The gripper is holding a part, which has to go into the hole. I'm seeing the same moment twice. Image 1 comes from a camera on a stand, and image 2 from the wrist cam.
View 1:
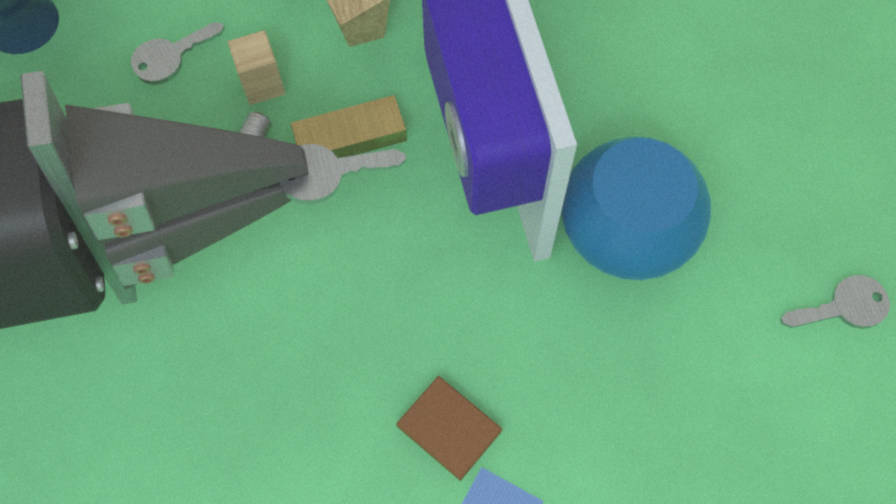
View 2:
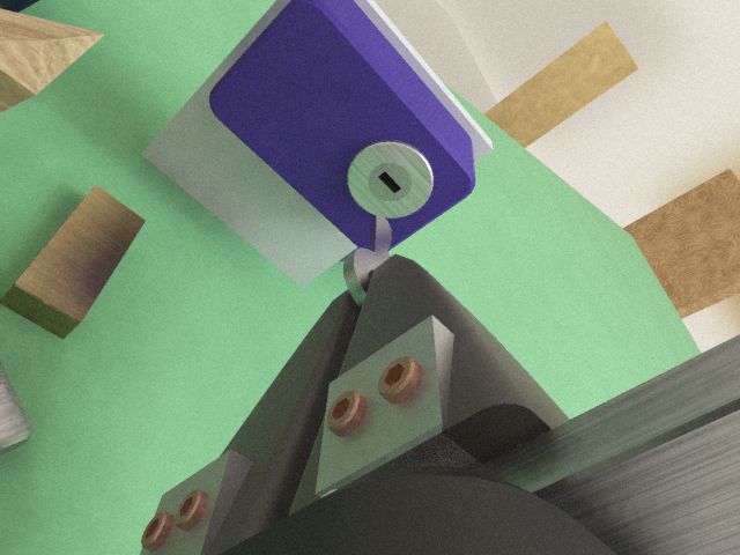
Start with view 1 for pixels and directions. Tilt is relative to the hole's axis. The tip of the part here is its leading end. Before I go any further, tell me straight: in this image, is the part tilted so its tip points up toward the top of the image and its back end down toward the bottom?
No
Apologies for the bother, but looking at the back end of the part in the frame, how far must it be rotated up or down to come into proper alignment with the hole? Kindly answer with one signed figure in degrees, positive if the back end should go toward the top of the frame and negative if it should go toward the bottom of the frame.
-2.9°
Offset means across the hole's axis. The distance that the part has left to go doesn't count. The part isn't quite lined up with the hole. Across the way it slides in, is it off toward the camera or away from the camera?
away
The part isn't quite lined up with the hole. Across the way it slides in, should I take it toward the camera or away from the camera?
toward
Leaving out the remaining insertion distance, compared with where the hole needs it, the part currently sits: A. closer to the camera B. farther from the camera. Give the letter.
B
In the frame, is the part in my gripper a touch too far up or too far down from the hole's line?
down
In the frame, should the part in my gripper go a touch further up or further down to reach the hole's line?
up
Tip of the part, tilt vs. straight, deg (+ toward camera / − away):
-4.8°
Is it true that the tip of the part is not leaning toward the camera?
Yes
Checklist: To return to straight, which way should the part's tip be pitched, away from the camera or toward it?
The tip should be pitched 4.8° toward the camera.
